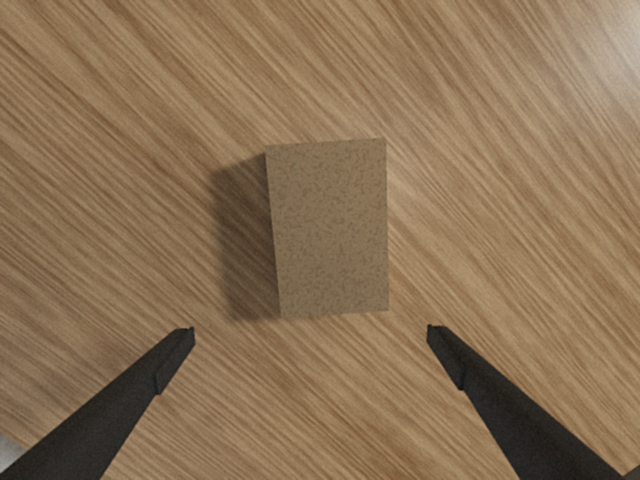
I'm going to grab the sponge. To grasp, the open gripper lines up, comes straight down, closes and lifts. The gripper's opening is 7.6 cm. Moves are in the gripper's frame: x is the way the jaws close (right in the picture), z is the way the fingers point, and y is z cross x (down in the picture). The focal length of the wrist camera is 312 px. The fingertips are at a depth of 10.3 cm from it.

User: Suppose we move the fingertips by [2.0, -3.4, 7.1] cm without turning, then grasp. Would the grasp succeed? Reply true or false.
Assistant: false

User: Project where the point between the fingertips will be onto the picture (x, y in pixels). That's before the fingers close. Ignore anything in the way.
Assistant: [350, 206]

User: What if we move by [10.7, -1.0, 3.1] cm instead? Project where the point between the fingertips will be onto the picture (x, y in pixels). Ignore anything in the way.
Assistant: [563, 272]

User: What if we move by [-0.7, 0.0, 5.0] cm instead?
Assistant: [298, 281]
